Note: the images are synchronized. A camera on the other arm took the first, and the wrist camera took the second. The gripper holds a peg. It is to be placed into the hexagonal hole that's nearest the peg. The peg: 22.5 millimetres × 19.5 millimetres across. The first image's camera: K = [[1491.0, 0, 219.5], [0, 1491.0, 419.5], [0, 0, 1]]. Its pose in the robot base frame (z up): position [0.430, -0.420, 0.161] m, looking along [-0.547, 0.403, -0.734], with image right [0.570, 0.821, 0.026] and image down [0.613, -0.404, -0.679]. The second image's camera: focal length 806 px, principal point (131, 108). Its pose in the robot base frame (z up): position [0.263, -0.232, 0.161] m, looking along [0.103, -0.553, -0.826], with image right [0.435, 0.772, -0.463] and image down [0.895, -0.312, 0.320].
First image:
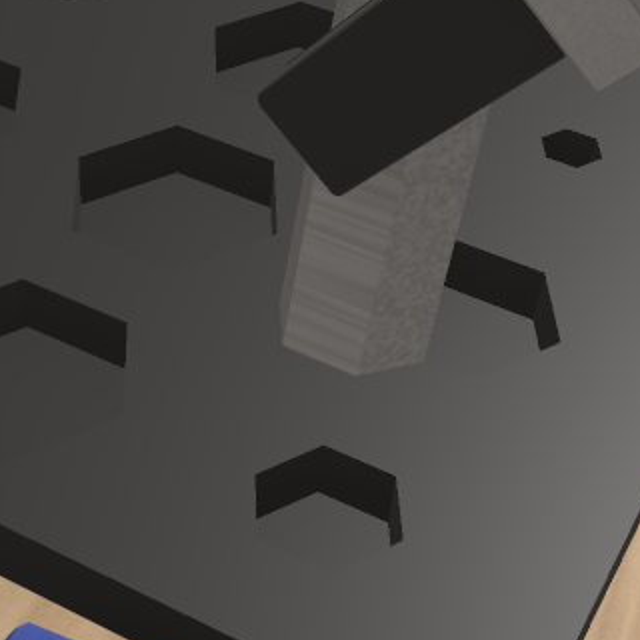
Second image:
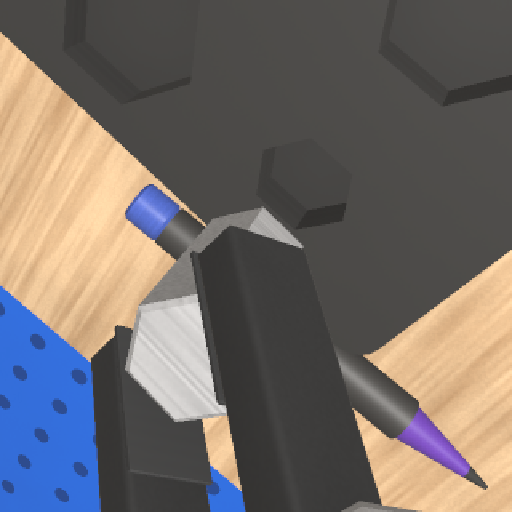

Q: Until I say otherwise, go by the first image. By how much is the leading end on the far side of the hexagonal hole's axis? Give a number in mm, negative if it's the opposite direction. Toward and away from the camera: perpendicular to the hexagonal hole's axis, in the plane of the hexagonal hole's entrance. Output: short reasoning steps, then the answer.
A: The first image: leading end at (349, 336), hexagonal hole at (327, 506)
The second image: leading end at (252, 255), hexagonal hole at (302, 185)
Let g be the gap along the axis, d the offset away from the first image's camera, and s the offset to the right in the first image
s ≈ 0.0 mm
In the first image it looks 23.8 mm out along the axis: 0.64 g + 0.77 d = 23.8
In the second image it looks 18.3 mm out along the axis: 0.49 g - 0.85 d - 0.2 s = 18.3
Solving: g = 37.3 mm, d = -0.1 mm
Answer: -0.1
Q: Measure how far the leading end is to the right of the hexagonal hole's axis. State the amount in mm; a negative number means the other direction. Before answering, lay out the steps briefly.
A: Leading end at (349, 336), hexagonal hole at (327, 506)
Gap along the axis ≈ 37.2 mm
Pushed straight in, it lands at (328, 506)
Its miss has a component of 0.2 px right
Scale that way ≈ 6.38 px/mm
Offset = 0.2 / 6.38 = 0.0 mm
Answer: 0.0
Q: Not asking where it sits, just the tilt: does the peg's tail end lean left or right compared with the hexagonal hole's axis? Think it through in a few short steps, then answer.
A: Leading end at (349, 336)
20 mm back along its center line: (377, 208)
If it were straight, that would be at (363, 225)
The difference has a component of 12.6 px right
At about 7.7 px/mm, that's 12.6 / 7.7 = 1.6 mm
Its tail end leans asin(1.6 / 20) = 5° that way, so its leading end points left
Answer: right
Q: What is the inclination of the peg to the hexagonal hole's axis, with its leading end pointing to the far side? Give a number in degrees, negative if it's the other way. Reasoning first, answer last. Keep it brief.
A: Leading end at (349, 336)
20 mm back along its center line: (377, 208)
If it were straight, that would be at (363, 225)
The difference has a component of 21.4 px to the far side
At about 4.88 px/mm, that's 21.4 / 4.88 = 4.4 mm
Its tail end leans asin(4.4 / 20) = 13° that way, so its leading end points to the near side
Answer: -13
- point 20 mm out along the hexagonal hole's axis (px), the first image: (338, 420)
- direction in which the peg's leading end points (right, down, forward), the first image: [-0.14, 0.81, 0.57]
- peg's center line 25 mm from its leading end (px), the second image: (225, 299)
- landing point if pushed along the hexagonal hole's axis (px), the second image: (302, 185)
